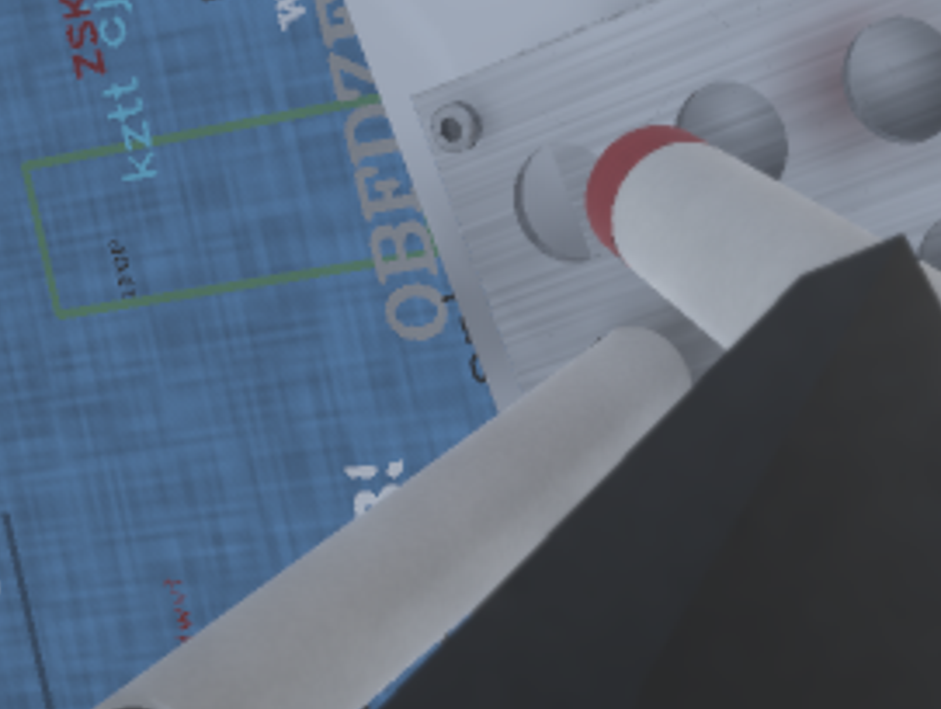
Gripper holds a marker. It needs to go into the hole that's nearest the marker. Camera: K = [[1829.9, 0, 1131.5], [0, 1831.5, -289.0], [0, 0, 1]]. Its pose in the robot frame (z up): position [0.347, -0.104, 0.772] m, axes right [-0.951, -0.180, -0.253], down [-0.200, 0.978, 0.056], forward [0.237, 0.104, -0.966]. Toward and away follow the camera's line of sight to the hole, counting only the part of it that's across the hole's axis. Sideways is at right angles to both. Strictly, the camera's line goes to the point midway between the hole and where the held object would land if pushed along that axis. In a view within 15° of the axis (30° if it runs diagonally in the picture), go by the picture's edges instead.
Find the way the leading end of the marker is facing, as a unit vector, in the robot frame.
[0.68, 0.22, -0.71]
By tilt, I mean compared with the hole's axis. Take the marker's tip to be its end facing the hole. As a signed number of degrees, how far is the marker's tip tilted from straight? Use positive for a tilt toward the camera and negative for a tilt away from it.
-42°
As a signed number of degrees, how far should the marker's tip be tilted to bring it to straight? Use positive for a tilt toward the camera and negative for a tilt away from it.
+42°
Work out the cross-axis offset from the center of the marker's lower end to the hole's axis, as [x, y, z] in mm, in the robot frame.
[1.1, 1.3, 0.0]
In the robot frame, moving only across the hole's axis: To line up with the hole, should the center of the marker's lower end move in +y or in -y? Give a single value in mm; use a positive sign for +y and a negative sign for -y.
1
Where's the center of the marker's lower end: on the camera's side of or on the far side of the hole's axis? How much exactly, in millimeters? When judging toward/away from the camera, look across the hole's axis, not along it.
2 mm to the camera's side
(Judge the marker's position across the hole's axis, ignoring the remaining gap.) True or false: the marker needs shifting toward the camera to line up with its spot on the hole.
False
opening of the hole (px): (730, 143)
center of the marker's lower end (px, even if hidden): (650, 190)
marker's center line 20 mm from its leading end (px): (707, 229)
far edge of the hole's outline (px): (682, 172)
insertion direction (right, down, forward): [0.25, -0.06, 0.97]
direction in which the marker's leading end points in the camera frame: [-0.50, 0.04, 0.86]
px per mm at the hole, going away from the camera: 7.7
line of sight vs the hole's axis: 31 deg
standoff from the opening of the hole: 21 mm
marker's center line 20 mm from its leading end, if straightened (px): (543, 255)
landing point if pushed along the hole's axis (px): (740, 135)
